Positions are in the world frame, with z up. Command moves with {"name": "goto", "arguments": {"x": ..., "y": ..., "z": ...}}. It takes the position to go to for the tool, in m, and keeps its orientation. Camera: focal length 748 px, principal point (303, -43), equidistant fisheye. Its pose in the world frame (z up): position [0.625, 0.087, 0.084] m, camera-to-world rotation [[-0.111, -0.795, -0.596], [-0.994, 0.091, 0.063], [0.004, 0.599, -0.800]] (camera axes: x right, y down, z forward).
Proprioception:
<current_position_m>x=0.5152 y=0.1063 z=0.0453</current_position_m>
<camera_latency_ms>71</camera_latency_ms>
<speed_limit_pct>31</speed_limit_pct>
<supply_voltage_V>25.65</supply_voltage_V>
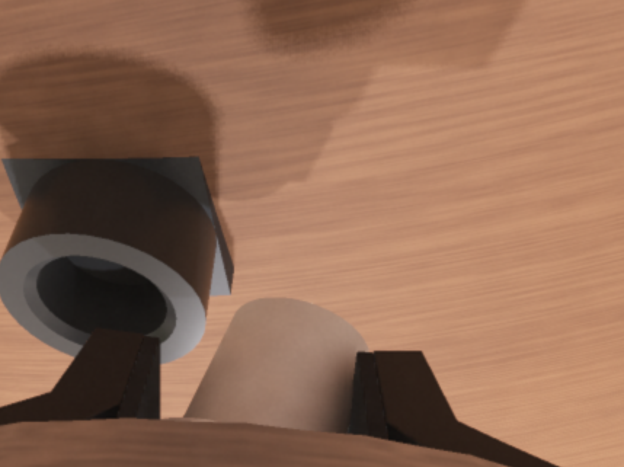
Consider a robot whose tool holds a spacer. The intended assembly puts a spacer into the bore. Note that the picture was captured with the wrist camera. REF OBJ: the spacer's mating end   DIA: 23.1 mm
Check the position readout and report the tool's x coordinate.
0.5152

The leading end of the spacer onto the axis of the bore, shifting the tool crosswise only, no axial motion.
{"name": "goto", "arguments": {"x": 0.5108, "y": 0.1442, "z": 0.0464}}
